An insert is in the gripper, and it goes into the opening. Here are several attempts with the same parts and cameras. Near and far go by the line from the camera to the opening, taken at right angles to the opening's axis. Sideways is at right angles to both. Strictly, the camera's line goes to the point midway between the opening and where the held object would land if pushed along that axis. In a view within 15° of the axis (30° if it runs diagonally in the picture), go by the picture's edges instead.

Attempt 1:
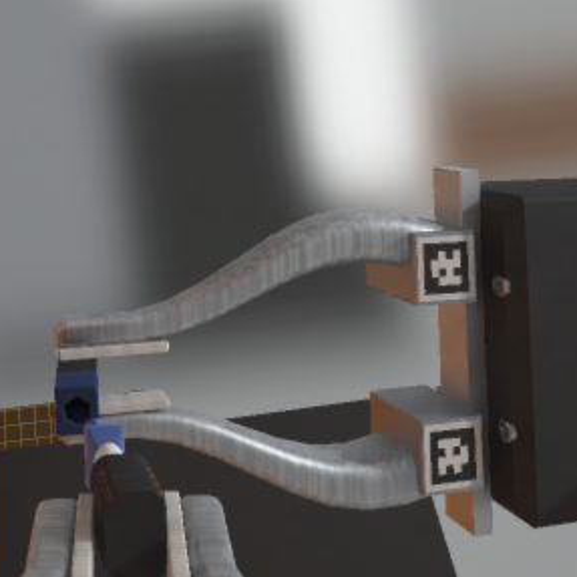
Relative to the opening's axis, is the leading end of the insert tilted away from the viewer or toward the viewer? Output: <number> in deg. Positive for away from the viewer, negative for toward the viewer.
+5
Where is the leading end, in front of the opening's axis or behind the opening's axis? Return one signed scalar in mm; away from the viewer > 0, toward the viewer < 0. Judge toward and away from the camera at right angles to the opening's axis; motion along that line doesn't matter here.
-1.0

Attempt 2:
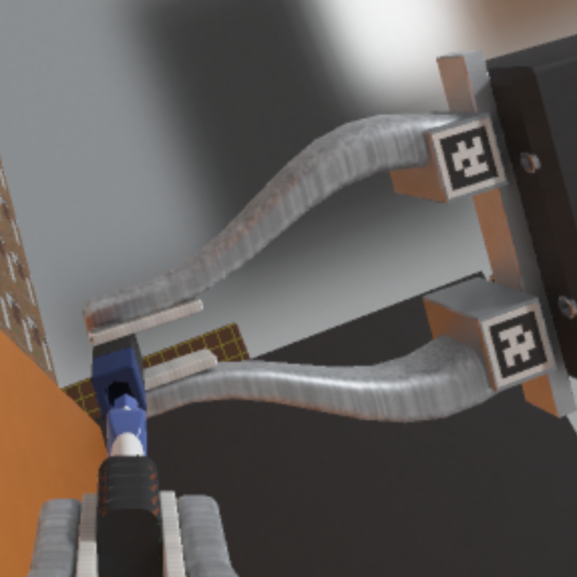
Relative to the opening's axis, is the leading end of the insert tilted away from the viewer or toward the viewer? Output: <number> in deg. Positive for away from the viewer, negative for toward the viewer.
0
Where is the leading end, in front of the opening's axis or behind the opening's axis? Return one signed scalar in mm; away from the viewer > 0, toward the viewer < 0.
-0.1

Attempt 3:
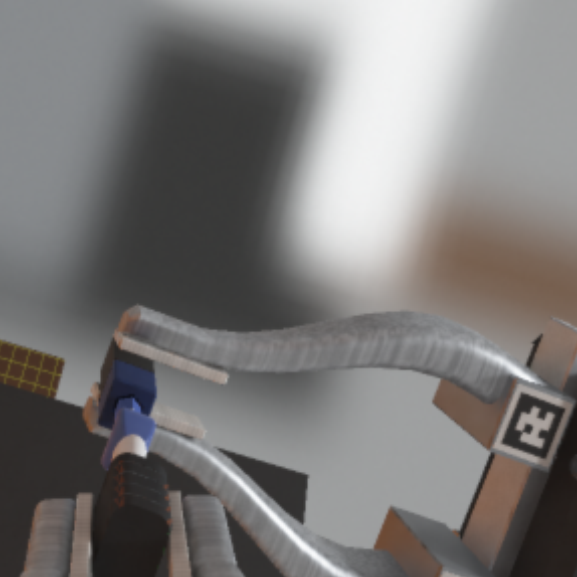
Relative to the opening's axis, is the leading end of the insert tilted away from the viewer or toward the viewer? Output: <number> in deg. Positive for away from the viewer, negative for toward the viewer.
0
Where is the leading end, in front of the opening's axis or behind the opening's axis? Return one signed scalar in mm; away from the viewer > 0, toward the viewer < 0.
-0.1

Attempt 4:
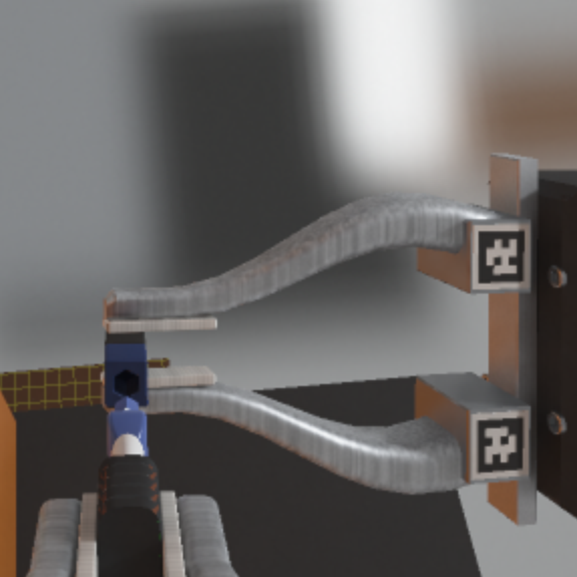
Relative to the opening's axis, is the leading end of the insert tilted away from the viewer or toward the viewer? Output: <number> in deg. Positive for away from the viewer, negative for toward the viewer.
0
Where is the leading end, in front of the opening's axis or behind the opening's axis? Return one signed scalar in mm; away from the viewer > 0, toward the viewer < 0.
0.0

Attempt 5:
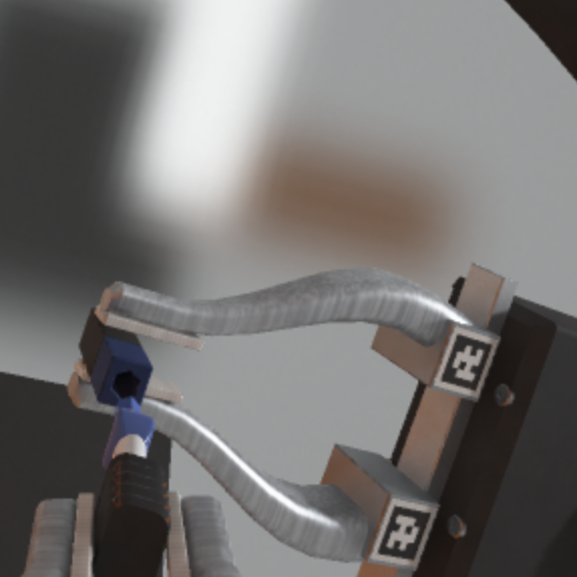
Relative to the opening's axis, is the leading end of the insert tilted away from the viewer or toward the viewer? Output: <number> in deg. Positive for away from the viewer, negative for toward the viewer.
+7
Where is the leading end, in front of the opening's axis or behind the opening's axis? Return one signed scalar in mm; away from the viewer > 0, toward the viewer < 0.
+1.6

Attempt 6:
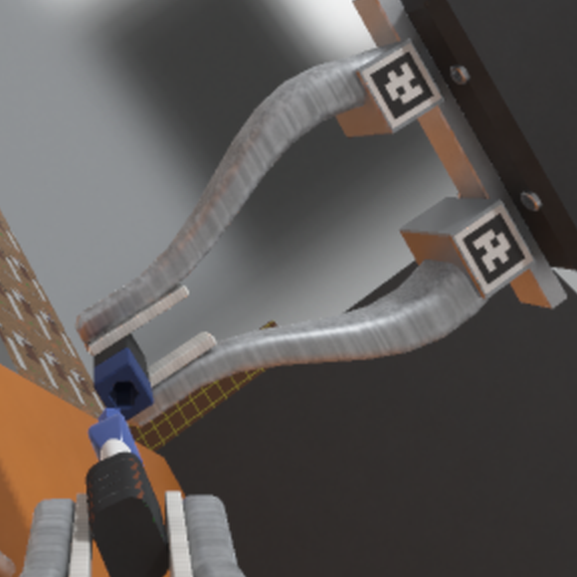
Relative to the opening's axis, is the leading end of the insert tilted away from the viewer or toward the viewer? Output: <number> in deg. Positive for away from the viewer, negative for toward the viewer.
+2
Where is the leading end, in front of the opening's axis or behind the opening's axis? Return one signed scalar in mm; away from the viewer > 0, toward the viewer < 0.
+1.4

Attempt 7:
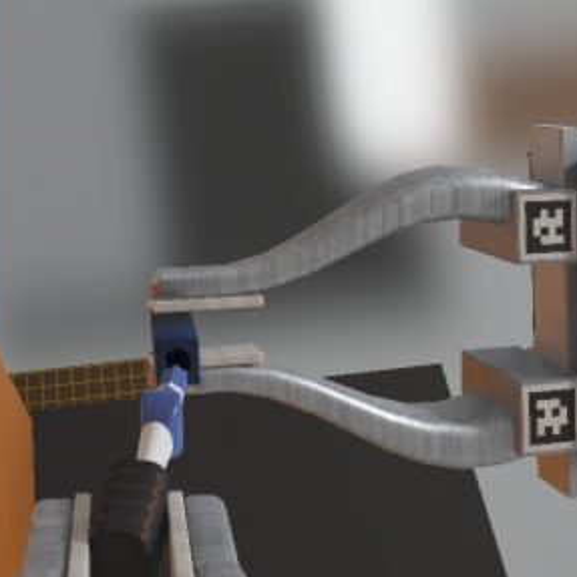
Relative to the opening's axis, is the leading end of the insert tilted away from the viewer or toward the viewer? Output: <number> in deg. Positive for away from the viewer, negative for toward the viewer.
-9
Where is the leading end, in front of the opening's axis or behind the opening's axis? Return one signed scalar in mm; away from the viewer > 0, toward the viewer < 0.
-1.6

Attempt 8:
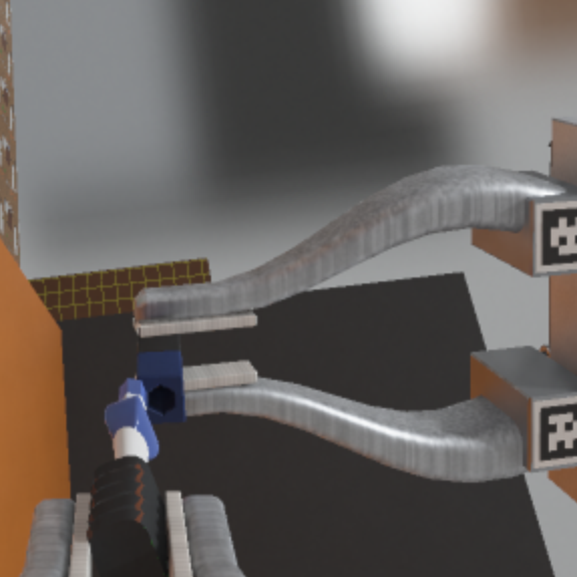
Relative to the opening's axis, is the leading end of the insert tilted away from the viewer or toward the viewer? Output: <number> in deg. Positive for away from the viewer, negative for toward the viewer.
0
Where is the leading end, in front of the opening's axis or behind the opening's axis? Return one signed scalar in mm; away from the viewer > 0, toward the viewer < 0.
-2.1
